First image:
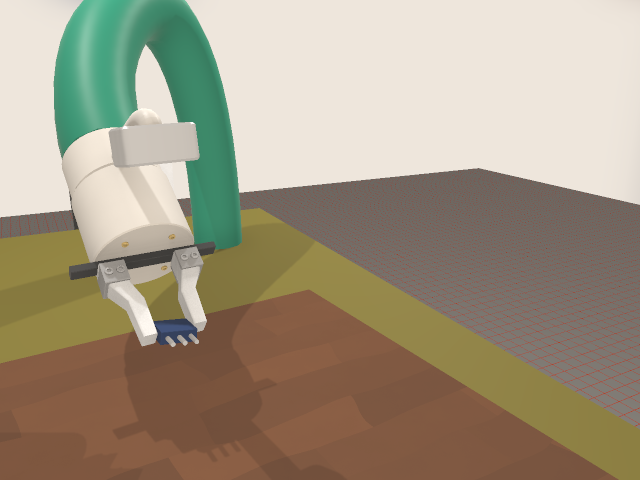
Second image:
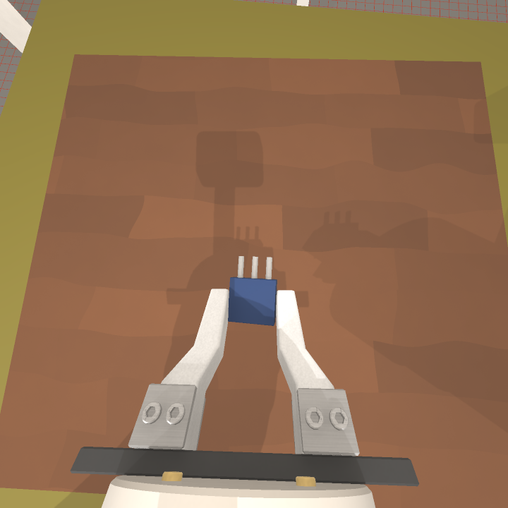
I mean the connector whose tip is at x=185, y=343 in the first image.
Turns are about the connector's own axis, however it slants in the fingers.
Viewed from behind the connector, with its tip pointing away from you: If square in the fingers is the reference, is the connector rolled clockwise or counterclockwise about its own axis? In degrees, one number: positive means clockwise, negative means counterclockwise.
-8.6
